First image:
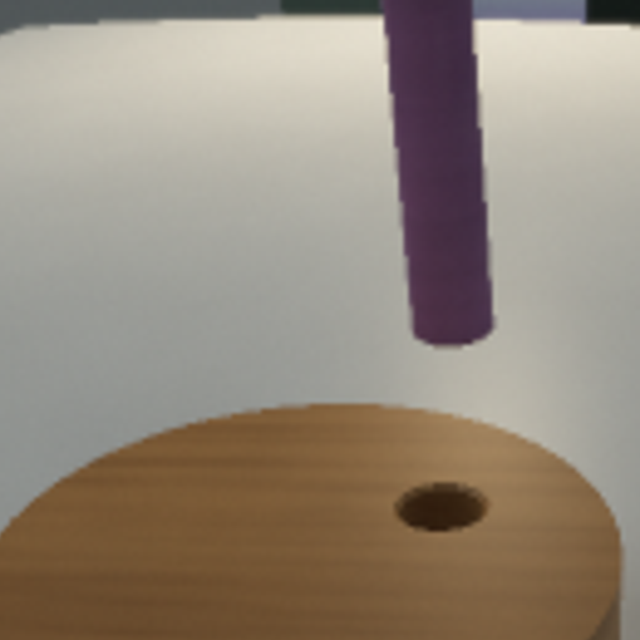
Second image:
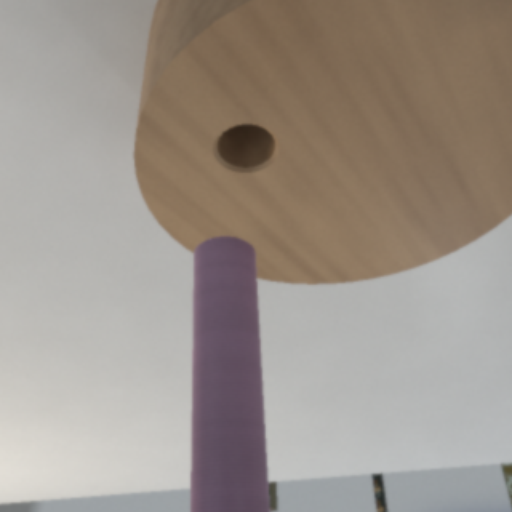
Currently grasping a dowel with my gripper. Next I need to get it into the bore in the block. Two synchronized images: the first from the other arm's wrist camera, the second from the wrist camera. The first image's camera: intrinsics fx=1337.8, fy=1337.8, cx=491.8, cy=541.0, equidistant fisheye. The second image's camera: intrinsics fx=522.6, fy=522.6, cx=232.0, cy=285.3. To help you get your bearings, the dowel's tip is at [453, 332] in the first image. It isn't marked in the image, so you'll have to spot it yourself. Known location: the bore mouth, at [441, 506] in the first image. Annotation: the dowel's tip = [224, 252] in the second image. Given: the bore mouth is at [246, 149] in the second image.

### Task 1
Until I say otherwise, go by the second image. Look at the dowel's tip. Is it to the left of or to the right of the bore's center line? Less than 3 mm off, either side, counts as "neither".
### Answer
Left
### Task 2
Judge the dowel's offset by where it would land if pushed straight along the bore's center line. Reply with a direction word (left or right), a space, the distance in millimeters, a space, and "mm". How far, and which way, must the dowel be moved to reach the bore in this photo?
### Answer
right 4.6 mm
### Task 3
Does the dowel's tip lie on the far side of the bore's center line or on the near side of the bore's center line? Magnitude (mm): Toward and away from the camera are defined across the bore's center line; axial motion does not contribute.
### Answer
0.3 mm to the far side
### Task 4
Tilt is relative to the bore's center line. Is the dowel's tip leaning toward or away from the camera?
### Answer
It's leaning toward the camera.
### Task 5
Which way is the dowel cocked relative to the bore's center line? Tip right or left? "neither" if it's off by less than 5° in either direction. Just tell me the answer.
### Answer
neither
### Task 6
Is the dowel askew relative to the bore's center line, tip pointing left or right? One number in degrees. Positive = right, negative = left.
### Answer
-1
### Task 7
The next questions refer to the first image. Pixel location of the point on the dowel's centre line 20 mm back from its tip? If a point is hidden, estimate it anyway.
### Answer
[443, 201]
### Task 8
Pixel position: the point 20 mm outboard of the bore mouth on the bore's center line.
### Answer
[436, 388]
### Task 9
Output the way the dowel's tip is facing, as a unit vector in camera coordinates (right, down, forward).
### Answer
[0.06, 0.85, 0.53]
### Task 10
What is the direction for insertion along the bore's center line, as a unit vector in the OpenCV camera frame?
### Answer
[0.02, 0.85, 0.53]
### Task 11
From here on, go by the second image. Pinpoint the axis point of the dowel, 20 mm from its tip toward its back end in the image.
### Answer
[226, 347]
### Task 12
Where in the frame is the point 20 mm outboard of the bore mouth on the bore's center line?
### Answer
[247, 221]
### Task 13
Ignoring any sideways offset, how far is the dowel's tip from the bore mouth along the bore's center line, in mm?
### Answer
27.2 mm
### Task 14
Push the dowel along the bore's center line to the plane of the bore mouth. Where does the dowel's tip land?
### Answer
[225, 150]
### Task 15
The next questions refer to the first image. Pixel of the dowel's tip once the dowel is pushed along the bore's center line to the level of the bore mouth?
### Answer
[459, 494]
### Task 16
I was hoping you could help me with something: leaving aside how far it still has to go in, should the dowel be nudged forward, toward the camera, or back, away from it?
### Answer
forward
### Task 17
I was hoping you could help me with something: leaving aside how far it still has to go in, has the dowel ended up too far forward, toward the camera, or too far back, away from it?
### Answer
back
